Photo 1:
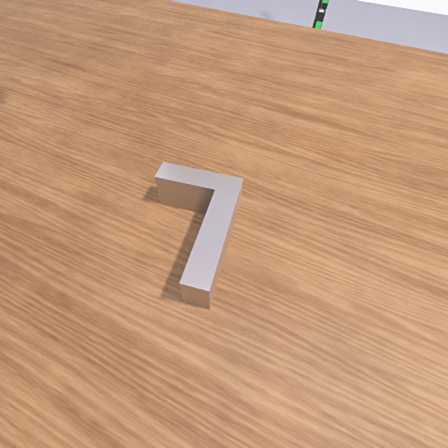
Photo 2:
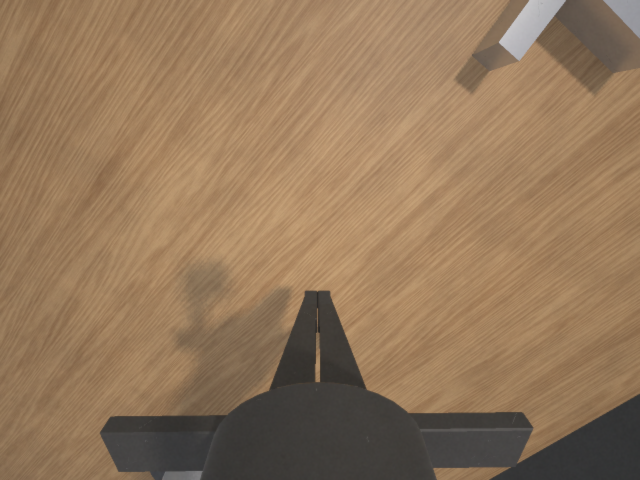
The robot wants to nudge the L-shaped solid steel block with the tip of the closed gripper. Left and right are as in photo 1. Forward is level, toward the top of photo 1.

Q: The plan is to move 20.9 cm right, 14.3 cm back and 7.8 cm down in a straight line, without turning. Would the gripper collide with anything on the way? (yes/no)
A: yes
